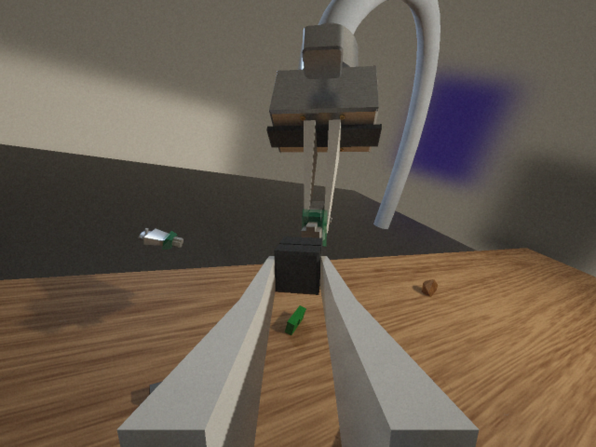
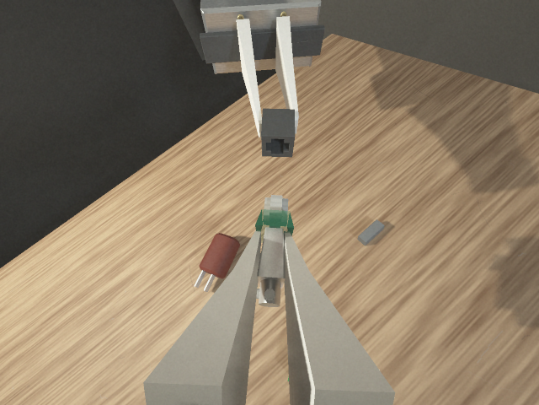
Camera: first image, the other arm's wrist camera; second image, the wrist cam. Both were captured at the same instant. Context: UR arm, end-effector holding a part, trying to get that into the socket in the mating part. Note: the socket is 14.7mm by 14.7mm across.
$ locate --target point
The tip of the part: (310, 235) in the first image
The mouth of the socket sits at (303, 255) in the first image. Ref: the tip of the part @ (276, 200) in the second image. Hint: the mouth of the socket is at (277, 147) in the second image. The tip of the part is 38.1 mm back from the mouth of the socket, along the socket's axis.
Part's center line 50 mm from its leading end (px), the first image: (318, 219)
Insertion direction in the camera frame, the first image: [-0.15, 0.23, -0.96]
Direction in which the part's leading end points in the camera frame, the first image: [-0.19, 0.23, -0.95]
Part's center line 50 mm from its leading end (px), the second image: (270, 294)
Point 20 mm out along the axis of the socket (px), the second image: (277, 173)
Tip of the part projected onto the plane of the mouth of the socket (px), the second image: (277, 147)
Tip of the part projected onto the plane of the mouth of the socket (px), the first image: (303, 255)

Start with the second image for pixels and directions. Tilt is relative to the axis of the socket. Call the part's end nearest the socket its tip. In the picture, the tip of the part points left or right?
right

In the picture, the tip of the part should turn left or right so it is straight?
left

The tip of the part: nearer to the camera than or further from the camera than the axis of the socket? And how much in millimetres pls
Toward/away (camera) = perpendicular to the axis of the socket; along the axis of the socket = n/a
0 mm

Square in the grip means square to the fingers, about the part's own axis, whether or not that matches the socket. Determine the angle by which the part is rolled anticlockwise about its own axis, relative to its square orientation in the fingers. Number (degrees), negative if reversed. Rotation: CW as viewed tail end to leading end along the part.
0
